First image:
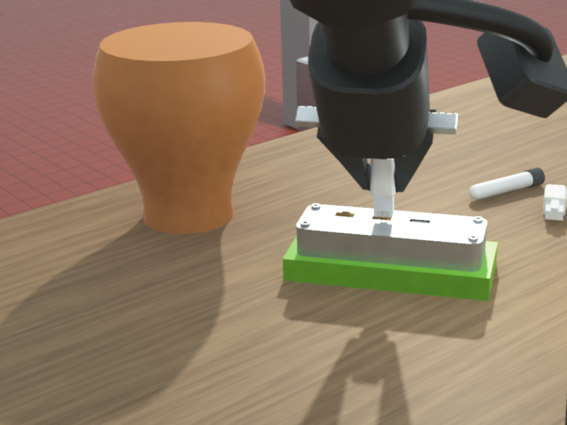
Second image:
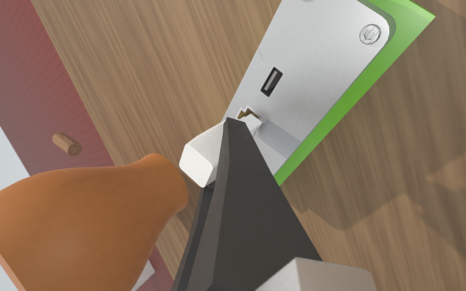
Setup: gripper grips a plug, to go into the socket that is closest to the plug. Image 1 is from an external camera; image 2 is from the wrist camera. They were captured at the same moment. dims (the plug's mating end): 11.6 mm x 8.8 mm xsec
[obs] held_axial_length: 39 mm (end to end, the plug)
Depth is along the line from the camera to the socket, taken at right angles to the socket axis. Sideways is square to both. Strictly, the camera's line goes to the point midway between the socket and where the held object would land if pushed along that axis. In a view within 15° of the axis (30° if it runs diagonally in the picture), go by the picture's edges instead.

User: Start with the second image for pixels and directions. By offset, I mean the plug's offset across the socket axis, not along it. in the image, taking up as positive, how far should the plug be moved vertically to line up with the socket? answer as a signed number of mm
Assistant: +3 mm

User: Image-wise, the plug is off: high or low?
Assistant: Low

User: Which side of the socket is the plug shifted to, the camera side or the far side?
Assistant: The camera side, 3 mm.
